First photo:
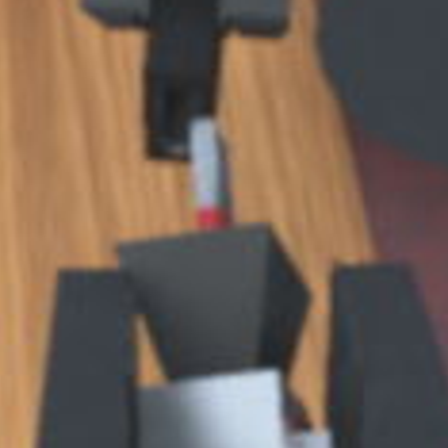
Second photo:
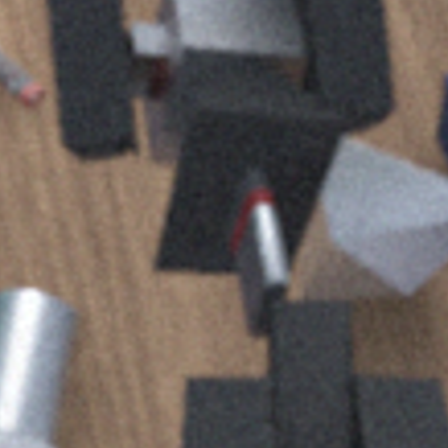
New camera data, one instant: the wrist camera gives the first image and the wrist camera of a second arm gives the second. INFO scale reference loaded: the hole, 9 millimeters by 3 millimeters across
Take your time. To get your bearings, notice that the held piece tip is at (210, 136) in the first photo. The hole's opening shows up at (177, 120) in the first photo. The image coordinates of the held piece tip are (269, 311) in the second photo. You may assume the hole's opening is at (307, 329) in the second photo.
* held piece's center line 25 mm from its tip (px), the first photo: (225, 383)
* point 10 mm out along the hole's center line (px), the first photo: (167, 197)
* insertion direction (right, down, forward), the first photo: [0.12, -0.82, 0.56]
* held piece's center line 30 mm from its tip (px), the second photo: (223, 90)
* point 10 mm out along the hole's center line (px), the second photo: (305, 228)
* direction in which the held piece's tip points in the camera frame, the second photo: [0.14, 0.81, -0.56]
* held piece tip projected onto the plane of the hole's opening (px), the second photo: (269, 329)
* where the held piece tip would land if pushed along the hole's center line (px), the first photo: (211, 123)
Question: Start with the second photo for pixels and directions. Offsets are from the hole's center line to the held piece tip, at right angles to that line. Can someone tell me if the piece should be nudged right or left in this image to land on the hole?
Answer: It should be nudged right.
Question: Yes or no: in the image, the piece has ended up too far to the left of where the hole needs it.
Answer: Yes
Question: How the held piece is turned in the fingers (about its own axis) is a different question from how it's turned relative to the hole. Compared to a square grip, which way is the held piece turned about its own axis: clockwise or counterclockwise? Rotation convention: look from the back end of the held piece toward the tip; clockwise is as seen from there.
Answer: counterclockwise
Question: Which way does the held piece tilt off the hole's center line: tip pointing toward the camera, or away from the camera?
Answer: toward
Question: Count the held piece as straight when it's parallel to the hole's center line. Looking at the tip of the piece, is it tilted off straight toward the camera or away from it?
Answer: Toward
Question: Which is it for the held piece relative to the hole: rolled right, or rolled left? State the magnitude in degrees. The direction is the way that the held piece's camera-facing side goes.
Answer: right, 15°
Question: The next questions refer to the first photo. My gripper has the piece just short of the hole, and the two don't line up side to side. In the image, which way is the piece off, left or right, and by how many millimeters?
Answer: Right, 3.4 mm
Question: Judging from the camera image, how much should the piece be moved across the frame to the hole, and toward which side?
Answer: 3.4 mm toward the left
